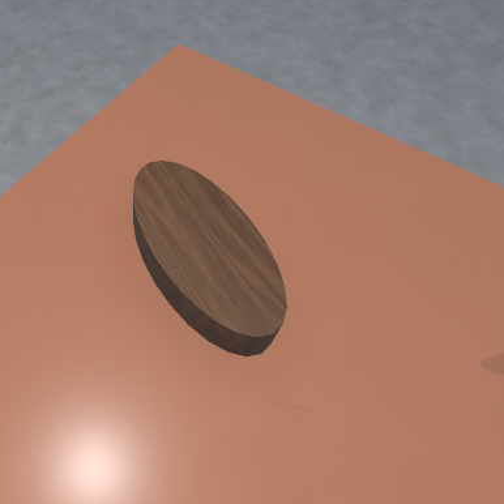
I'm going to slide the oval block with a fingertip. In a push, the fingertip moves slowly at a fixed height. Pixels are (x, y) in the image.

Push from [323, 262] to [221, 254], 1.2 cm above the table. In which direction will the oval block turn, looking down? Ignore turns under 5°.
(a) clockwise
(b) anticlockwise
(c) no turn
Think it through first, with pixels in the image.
In the image, it goes mostly left.
The center of mass is at [201, 251].
The push's line passes through the center of mass.
Pushing left, through the center of mass, slides it with almost no turn.
Answer: c
